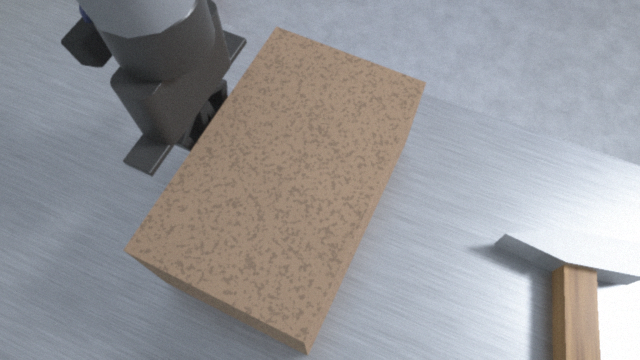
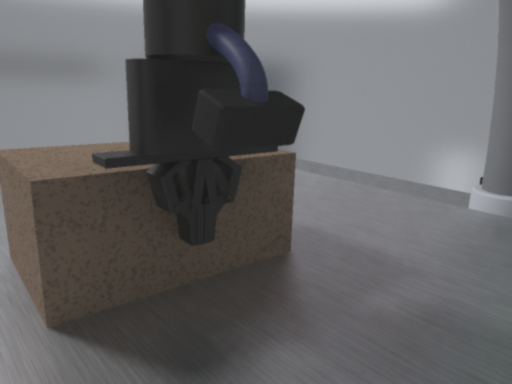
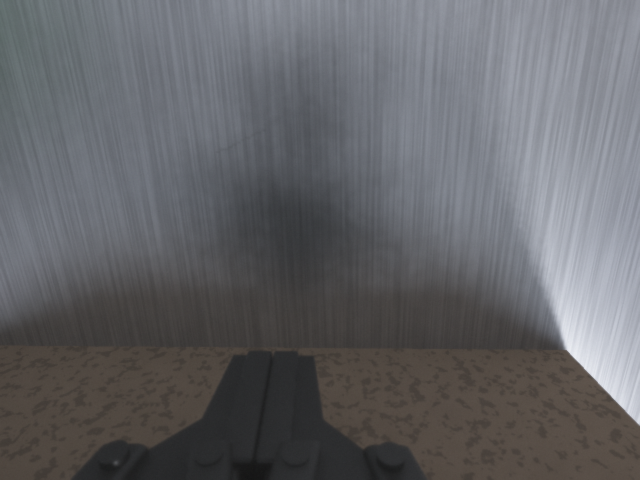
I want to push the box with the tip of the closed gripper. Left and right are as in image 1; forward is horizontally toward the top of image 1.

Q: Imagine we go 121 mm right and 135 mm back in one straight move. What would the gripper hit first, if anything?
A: The box
